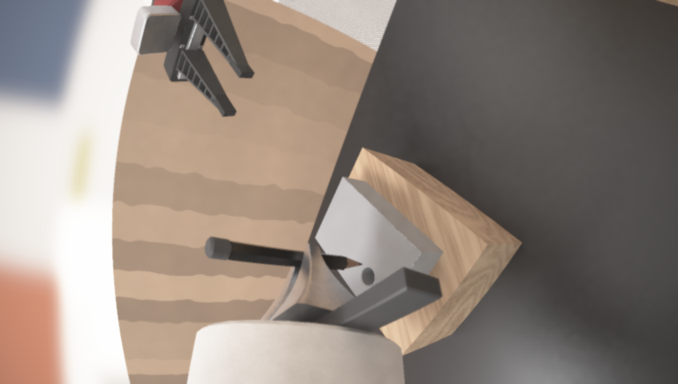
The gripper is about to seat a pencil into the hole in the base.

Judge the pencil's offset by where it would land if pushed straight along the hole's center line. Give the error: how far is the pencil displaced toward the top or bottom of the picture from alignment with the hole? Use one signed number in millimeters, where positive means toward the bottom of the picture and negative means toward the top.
-7.4 mm
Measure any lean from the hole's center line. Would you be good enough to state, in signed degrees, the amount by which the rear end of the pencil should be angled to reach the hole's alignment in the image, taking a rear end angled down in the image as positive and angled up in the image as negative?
+4°
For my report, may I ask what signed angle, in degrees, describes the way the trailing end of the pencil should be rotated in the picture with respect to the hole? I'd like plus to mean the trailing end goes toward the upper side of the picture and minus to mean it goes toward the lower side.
-4°
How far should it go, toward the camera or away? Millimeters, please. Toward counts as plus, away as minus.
-7.3 mm
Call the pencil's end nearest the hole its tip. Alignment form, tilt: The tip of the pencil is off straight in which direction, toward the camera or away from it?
The tip is off straight by 9° away from the camera.
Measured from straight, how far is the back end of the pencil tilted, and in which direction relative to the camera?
9°, toward the camera
